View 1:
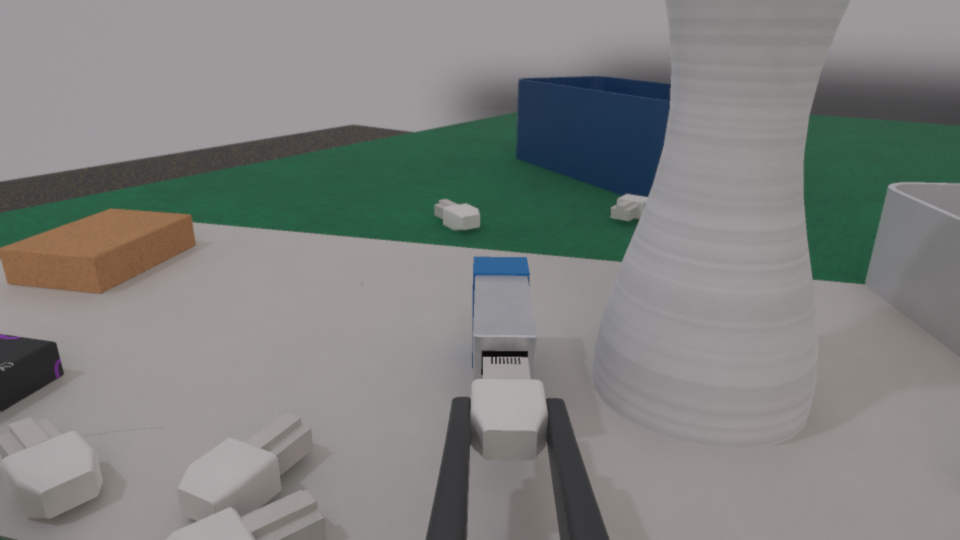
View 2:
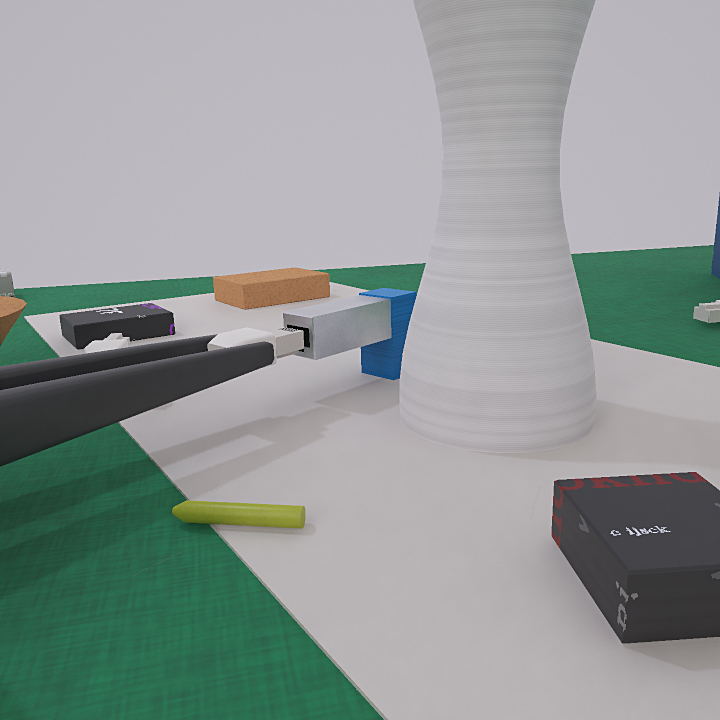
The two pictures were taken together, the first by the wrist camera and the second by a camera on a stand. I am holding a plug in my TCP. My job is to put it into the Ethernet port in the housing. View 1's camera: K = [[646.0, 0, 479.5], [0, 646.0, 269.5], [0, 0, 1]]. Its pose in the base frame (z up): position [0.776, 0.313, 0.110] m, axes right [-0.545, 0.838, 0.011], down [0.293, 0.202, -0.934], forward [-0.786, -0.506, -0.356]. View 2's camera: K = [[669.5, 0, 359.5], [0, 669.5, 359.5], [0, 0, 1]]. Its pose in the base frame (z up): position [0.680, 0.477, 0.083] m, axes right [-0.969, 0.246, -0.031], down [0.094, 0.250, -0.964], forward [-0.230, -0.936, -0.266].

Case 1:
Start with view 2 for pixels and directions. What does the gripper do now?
It's lined up and straight, so guide it straight in.
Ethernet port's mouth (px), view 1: x=504, y=363
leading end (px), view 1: x=505, y=367
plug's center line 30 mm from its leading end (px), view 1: x=509, y=435
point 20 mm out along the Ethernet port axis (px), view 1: x=506, y=404
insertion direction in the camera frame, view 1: [0.01, -0.36, 0.93]
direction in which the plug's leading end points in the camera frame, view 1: [0.01, -0.35, 0.93]
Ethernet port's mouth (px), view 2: x=298, y=335
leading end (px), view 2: x=293, y=337
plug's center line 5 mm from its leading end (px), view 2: x=283, y=339
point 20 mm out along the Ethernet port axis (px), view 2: x=255, y=346
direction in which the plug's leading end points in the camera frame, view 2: [0.68, -0.21, 0.70]
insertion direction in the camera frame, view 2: [0.68, -0.21, 0.70]
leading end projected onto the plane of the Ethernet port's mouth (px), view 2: x=298, y=336
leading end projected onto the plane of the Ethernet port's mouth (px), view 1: x=504, y=363
